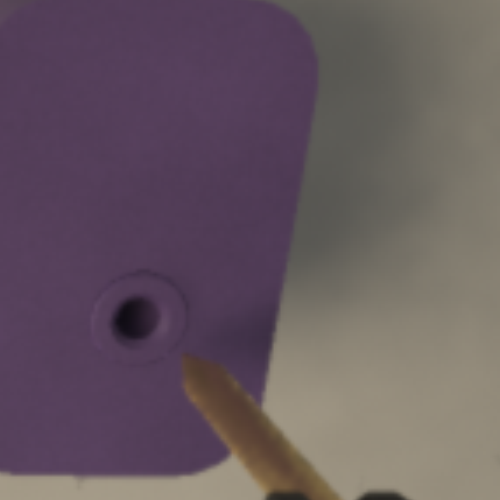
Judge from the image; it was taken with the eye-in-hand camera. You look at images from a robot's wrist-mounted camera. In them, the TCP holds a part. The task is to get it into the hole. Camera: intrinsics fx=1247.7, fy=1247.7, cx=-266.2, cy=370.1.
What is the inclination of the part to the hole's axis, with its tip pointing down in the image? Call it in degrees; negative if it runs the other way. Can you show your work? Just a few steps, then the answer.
Tip at (184, 356)
30 mm back along its center line: (278, 468)
If it were straight, that would be at (284, 452)
The difference has a component of 16.3 px down in the image
At about 8.85 px/mm, that's 16.3 / 8.85 = 1.8 mm
Its tail end leans asin(1.8 / 30) = 3° that way, so its tip points up in the image
Answer: -3

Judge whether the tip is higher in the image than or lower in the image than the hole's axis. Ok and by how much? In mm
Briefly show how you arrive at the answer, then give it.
Tip at (184, 356), hole at (140, 321)
Gap along the axis ≈ 3.8 mm
Pushed straight in, it lands at (174, 346)
Its miss has a component of 25.1 px down in the image
Scale that way ≈ 7.4 px/mm
Offset = 25.1 / 7.4 = 3.4 mm
Answer: 3.4 mm lower
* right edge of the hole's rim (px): (162, 321)
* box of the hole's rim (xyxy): [118, 300, 162, 342]
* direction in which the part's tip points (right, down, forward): [0.00, -0.40, 0.91]
